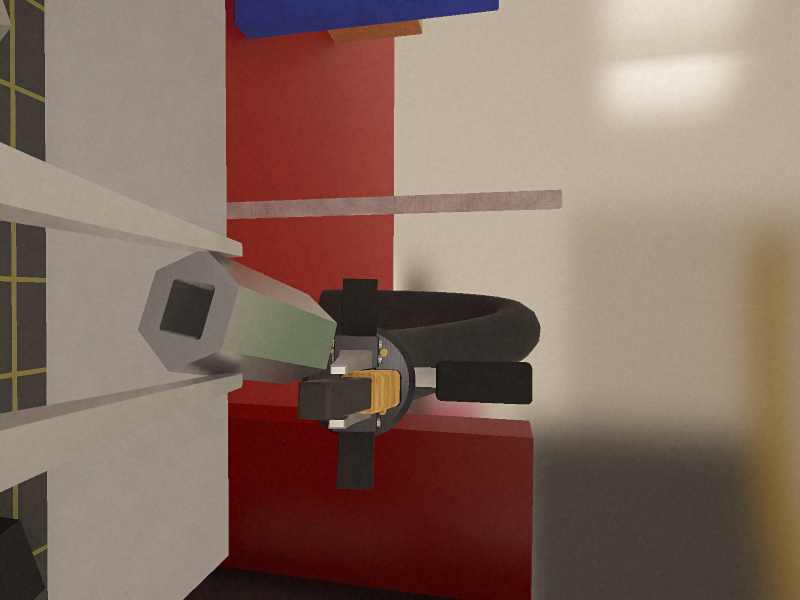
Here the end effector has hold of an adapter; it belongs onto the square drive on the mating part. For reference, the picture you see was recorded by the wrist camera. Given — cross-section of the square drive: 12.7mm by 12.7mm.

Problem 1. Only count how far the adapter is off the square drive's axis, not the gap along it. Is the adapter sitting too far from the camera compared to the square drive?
Yes
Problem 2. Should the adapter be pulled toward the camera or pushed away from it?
pulled
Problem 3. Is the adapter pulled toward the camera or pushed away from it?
pushed
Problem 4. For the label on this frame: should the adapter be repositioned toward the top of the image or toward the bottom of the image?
Bottom
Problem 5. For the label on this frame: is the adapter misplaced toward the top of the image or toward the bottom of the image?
Top
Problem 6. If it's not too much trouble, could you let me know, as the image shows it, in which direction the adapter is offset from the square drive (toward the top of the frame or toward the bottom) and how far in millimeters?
Toward the top of the frame, 20.8 mm
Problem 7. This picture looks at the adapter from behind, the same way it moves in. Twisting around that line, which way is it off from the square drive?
Clockwise.
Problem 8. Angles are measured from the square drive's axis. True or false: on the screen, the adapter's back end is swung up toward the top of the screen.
True
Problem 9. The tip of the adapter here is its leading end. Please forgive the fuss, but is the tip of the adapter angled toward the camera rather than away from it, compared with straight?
Yes
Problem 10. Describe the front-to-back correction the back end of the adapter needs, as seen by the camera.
Leaning toward the camera
